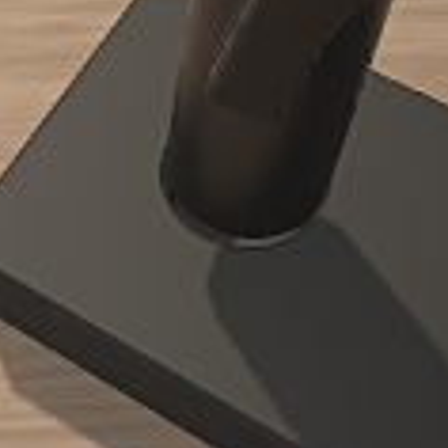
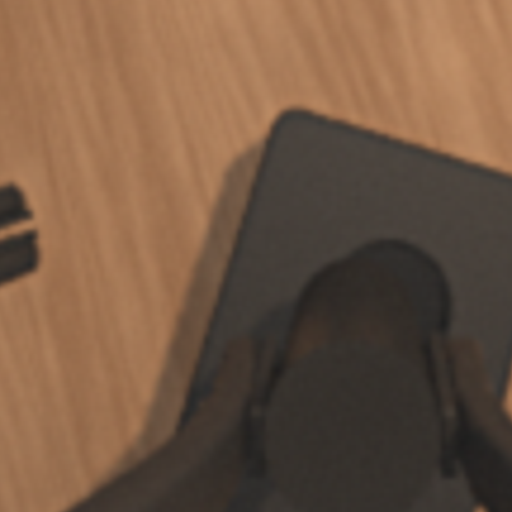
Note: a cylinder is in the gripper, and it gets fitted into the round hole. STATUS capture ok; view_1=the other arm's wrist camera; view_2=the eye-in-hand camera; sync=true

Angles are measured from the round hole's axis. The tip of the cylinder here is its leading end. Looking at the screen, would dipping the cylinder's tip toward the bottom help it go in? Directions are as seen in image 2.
Yes
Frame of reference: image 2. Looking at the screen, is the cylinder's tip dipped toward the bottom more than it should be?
No
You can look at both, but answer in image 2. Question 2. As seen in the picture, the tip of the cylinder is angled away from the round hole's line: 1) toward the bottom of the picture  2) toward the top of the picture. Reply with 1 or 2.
2
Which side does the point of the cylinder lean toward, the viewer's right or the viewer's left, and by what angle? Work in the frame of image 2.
The viewer's left, 2°
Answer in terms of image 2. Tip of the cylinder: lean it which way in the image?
Right
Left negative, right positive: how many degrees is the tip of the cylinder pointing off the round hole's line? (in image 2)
-2°
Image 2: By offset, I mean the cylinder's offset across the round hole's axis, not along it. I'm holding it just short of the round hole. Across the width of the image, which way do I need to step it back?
To the right.
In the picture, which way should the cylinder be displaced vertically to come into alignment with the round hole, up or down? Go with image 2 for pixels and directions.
Up
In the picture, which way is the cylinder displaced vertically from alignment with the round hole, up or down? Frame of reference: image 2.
Down
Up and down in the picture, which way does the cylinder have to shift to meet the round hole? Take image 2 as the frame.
Up
